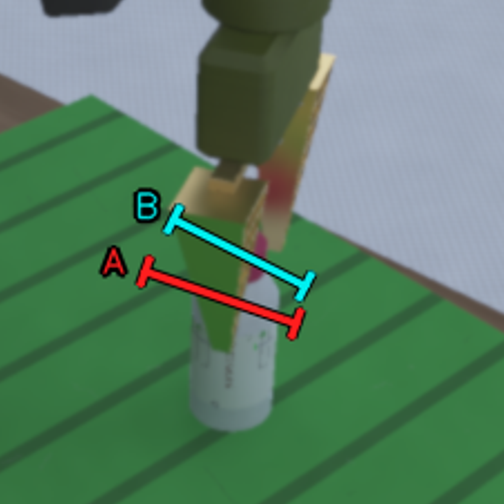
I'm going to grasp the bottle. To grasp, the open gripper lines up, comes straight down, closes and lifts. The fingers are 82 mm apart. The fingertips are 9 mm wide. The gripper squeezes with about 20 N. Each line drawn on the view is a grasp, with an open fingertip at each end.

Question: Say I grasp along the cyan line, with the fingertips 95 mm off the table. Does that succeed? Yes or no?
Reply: Yes
